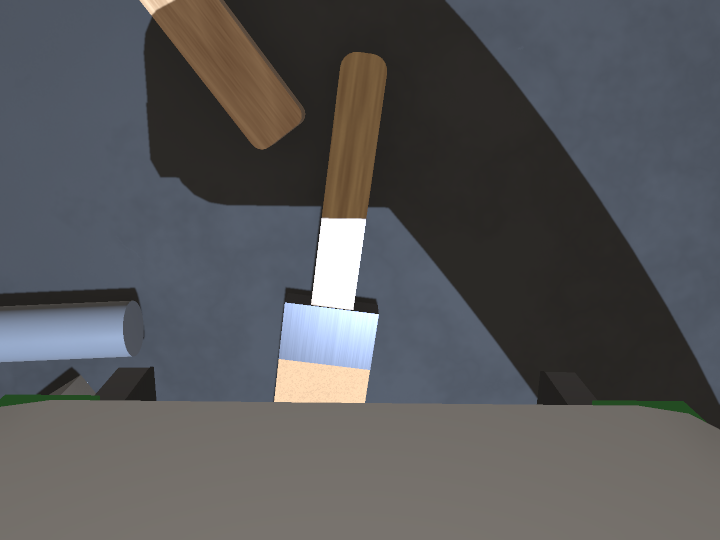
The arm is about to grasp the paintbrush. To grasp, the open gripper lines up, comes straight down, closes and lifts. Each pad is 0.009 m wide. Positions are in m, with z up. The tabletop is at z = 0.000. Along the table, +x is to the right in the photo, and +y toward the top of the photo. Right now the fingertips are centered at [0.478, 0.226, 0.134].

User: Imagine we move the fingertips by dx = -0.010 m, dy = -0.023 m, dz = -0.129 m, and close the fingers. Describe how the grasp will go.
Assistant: It's held firmly, and lifts cleanly.

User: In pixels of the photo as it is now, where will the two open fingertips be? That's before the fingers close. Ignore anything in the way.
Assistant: [229, 298] and [423, 301]
